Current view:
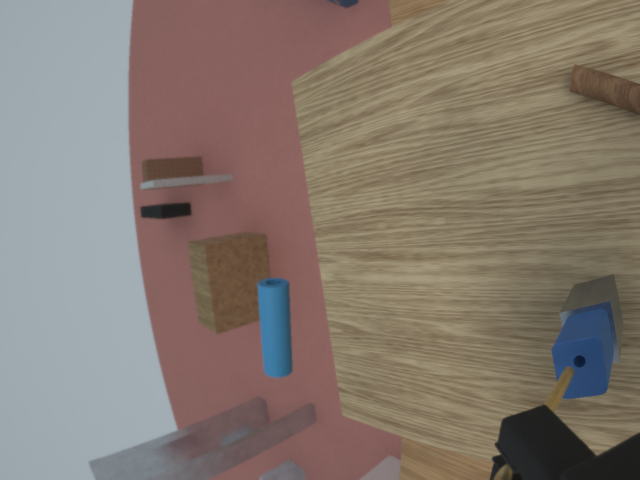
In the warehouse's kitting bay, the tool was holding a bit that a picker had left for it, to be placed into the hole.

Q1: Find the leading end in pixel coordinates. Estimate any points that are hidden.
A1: (569, 370)

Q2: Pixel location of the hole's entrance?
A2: (579, 361)

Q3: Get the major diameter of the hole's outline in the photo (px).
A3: 12 px

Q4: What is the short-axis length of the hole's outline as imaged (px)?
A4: 12 px

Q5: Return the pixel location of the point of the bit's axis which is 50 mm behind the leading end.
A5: (519, 455)

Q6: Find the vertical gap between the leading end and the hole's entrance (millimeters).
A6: 8.2 mm

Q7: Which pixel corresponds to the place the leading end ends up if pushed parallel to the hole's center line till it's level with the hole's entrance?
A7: (573, 362)

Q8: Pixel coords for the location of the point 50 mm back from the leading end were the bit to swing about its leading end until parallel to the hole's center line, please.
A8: (535, 445)

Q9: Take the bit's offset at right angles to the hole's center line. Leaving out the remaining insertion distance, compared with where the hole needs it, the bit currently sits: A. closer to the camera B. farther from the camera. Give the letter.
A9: B

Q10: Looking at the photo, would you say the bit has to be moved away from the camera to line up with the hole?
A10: No

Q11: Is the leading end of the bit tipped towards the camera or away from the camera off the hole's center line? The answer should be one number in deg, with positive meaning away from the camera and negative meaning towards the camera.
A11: -8

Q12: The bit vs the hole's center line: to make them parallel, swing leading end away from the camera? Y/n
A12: yes

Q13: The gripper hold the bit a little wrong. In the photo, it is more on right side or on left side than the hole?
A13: Left side

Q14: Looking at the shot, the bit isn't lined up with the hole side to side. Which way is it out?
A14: Left

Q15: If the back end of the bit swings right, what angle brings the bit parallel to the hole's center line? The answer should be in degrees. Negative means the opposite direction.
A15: +4
